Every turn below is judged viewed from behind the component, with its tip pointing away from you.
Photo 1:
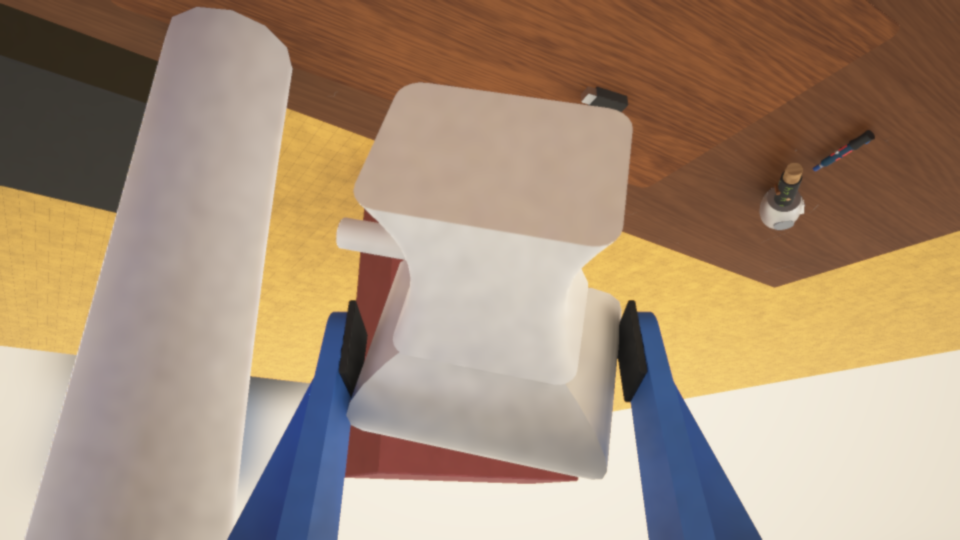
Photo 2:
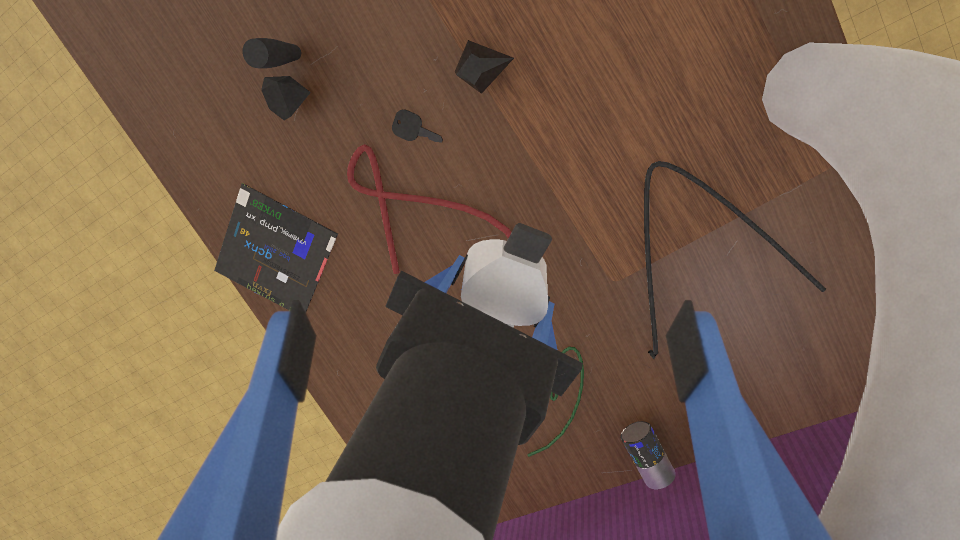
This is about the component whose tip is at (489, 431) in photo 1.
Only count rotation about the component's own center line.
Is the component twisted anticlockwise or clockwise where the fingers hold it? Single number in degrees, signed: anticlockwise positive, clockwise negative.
-12
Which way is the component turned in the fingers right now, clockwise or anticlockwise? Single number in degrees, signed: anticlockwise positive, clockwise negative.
-12
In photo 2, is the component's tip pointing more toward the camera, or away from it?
Toward
